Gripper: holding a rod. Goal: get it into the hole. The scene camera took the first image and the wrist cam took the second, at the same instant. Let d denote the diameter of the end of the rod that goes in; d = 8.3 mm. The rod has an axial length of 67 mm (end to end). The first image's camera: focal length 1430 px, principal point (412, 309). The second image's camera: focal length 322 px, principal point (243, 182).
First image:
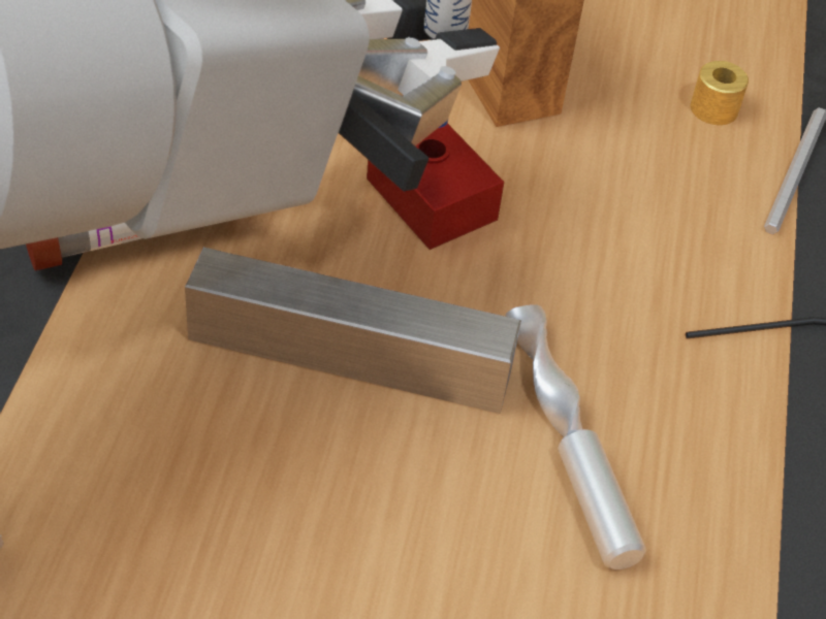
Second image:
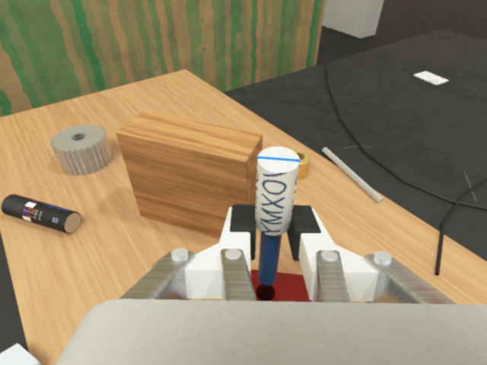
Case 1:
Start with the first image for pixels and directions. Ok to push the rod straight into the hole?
Yes. It's lined up and straight, so slide it straight in.
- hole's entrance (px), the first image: (432, 148)
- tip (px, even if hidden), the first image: (435, 120)
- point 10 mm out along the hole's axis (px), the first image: (435, 125)
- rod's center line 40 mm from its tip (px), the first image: (446, 21)
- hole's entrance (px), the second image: (265, 292)
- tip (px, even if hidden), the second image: (266, 278)
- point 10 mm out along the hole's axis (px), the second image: (266, 280)
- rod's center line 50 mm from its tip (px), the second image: (274, 197)
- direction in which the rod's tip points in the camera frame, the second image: [-0.01, 0.75, 0.66]
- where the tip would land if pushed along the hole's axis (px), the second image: (265, 292)
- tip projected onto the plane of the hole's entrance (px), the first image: (432, 148)
